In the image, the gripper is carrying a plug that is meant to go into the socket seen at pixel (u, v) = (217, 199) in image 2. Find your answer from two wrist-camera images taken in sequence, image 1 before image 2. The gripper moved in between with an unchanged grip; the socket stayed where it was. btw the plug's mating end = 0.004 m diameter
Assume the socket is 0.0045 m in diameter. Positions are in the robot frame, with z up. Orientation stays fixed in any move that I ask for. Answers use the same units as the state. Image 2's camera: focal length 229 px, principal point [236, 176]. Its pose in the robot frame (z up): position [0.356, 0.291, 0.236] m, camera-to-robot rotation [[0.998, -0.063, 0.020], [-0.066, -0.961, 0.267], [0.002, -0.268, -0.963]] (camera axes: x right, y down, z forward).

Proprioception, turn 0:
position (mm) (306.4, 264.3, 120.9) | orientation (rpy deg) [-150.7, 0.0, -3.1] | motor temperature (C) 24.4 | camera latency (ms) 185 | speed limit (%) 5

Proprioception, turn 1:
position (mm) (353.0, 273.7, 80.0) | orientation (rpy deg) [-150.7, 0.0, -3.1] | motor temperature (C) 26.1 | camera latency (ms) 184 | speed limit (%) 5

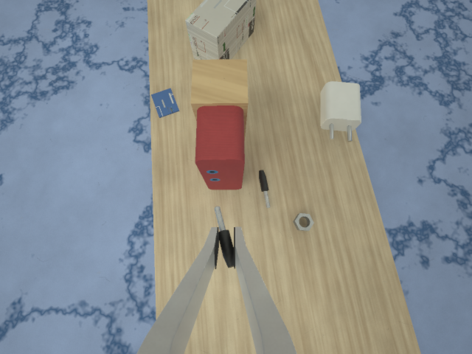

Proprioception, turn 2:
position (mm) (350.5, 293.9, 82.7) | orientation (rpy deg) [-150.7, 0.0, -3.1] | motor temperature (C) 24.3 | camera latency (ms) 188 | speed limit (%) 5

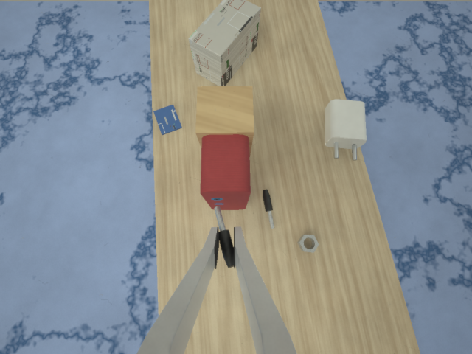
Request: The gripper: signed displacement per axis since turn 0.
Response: (44.1, 29.6, -38.2)
